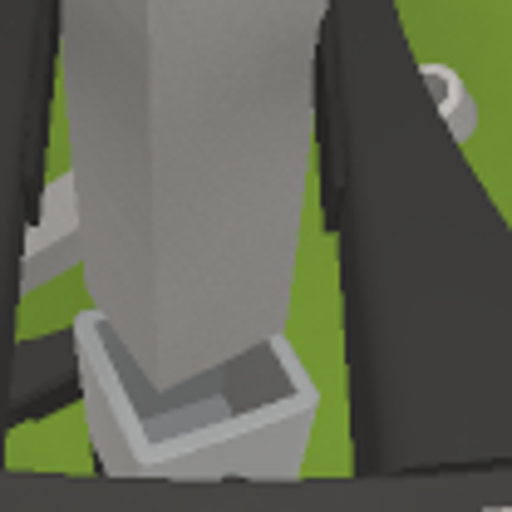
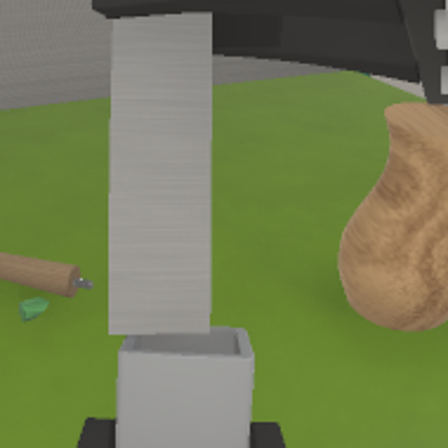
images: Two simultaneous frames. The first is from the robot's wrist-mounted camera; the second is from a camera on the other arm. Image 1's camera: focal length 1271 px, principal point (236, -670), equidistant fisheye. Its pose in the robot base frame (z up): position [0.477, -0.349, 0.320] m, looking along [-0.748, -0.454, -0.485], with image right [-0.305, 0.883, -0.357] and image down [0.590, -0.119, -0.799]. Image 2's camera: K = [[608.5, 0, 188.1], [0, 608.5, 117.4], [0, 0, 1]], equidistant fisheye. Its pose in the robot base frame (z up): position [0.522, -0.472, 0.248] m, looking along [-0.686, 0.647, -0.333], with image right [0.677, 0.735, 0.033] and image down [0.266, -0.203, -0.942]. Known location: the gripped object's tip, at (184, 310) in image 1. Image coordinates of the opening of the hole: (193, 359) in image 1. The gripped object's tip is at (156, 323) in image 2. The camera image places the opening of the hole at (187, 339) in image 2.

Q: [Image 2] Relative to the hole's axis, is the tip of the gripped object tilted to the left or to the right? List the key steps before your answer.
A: Tip at (156, 323)
50 mm back along its center line: (158, 37)
If it were straight, that would be at (170, 36)
The difference has a component of 11.4 px to the left
At about 5.68 px/mm, that's 11.4 / 5.68 = 2.0 mm
Its tail end leans asin(2.0 / 50) = 2° that way, so its tip points to the right
So: Right
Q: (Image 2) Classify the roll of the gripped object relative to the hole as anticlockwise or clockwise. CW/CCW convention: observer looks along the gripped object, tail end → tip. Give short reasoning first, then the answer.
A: Across its tip, its midline runs from (109, 323) to (202, 322)
Matched to the hole, that would run from (109, 321) to (203, 323)
So it's rolled about 8° anticlockwise
So: Anticlockwise
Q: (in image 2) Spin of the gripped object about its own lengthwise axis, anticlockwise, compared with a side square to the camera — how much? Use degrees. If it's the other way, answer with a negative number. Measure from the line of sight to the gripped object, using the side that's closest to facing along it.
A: 4
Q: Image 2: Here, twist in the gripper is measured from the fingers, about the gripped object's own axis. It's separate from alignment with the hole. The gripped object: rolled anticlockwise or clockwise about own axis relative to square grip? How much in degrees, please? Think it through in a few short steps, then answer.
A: Across its tip, its midline runs from (109, 323) to (202, 322)
Square in the fingers, that would run from (115, 318) to (199, 327)
So it's rolled about 32° anticlockwise
So: 32° anticlockwise
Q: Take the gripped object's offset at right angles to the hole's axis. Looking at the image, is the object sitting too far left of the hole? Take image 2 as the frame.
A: Yes
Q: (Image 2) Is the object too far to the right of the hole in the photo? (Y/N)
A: N
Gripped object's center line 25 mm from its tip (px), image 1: (185, 201)
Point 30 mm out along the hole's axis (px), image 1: (199, 243)
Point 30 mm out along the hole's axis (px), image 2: (196, 165)
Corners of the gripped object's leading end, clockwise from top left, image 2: (109, 313), (196, 312), (210, 333), (108, 334)
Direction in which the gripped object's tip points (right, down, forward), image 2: [-0.01, 0.99, -0.11]
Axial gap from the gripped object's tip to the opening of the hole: 2.3 mm
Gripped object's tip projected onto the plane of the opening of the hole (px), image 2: (155, 335)
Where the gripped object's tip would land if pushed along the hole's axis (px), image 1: (184, 318)
